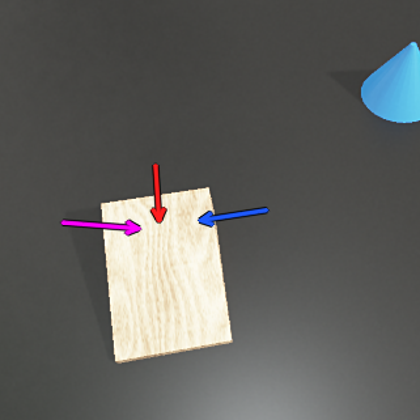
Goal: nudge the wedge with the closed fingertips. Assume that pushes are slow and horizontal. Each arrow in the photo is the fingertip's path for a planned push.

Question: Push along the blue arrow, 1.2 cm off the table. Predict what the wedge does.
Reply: It slides, and turns counterclockwise by about 10° (seen from above).
